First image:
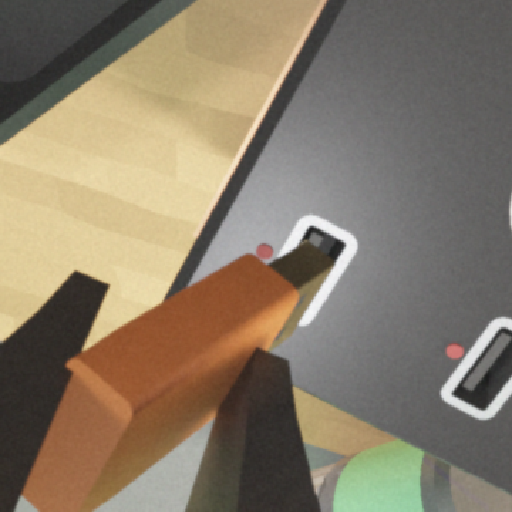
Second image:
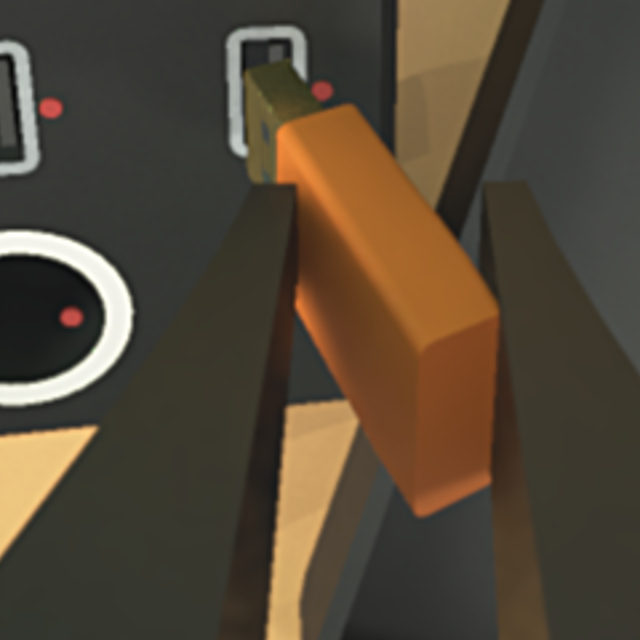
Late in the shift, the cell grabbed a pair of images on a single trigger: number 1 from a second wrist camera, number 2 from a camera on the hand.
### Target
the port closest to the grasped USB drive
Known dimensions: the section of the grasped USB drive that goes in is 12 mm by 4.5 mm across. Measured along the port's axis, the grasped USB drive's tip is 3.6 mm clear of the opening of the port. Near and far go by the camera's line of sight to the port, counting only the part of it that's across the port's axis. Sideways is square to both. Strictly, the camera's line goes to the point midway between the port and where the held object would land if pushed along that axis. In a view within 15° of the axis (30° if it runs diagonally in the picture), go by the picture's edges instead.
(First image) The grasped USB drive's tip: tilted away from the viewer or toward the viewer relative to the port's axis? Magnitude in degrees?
Away, 4°

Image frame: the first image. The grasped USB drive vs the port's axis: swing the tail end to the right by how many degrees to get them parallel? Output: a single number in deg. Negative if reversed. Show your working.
Tip at (299, 288)
30 mm back along its center line: (133, 402)
If it were straight, that would be at (231, 469)
The difference has a component of 115.8 px to the left
At about 11.14 px/mm, that's 115.8 / 11.14 = 10.4 mm
Its tail end leans asin(10.4 / 30) = 20° that way, so its tip points to the right
Answer: +20

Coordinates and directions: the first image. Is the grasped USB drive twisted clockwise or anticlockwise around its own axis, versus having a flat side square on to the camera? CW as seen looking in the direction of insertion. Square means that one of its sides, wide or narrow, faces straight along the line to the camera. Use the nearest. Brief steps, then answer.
Across its tip, its midline runs from (284, 276) to (314, 300)
Square to the camera, that would run from (288, 272) to (310, 304)
So it's rolled about 20° anticlockwise
Answer: Anticlockwise
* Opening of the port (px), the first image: (305, 271)
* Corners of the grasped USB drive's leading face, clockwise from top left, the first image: (307, 238), (338, 262), (291, 336), (262, 312)
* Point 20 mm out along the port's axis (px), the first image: (265, 377)
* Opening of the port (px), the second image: (267, 92)
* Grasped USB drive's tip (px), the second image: (267, 115)
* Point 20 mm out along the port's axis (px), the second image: (266, 234)
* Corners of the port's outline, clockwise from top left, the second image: (239, 39), (292, 36), (294, 143), (243, 147)
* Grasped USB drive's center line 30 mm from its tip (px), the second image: (407, 333)
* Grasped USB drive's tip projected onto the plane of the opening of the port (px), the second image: (267, 92)
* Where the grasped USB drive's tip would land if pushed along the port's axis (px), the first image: (305, 271)
